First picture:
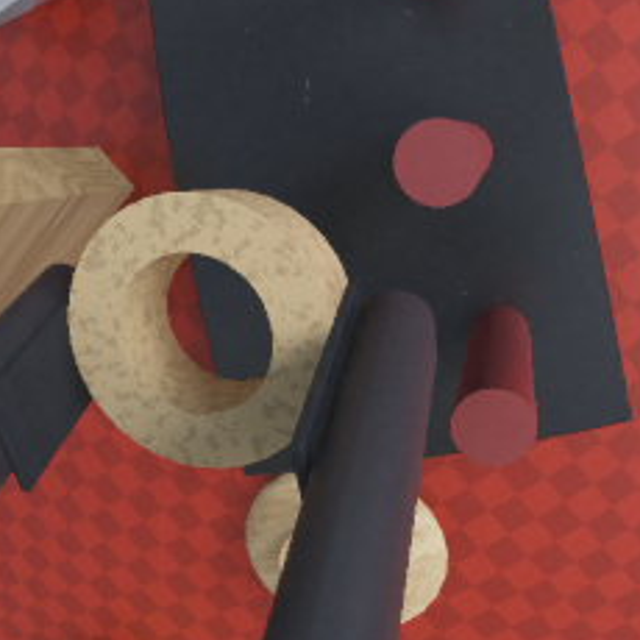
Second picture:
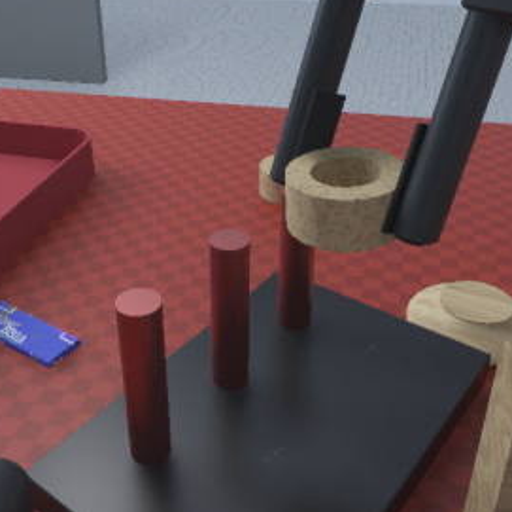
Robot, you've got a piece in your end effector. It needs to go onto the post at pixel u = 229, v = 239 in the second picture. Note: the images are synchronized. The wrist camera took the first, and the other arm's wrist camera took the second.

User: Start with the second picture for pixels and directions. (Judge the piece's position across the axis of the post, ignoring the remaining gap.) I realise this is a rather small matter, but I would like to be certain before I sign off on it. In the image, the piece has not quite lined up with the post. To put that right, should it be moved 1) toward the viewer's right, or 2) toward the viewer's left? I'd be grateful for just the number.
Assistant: 2
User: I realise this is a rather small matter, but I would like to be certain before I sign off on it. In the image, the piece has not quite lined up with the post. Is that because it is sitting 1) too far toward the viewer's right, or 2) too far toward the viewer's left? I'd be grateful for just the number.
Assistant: 1
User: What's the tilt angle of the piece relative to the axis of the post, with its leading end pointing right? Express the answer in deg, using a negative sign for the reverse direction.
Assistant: 4
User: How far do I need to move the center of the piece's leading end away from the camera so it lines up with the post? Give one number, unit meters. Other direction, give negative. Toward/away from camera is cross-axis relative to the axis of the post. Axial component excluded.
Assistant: 0.0042
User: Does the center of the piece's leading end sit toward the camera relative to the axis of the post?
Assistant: yes
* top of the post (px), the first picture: (437, 162)
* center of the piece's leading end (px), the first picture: (233, 311)
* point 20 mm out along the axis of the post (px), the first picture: (424, 168)
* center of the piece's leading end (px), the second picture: (345, 221)
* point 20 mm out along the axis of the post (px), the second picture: (229, 190)
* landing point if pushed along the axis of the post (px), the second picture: (342, 250)
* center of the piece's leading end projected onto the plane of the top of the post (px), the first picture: (255, 297)
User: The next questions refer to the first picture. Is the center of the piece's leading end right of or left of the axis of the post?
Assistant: left
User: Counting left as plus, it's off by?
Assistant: 32.2 mm
